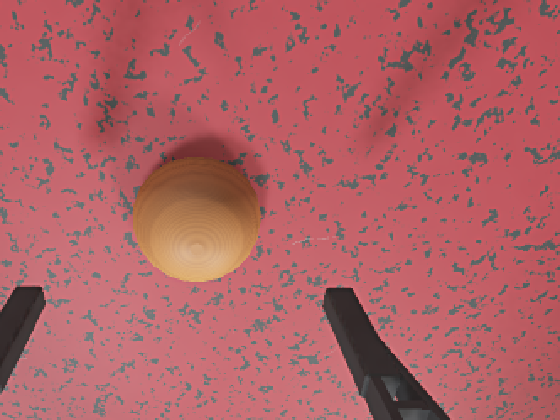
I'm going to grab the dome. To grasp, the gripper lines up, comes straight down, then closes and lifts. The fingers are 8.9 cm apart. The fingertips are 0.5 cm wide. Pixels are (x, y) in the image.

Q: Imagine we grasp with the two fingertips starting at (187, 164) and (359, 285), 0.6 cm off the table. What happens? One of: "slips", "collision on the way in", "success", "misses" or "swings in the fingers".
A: collision on the way in
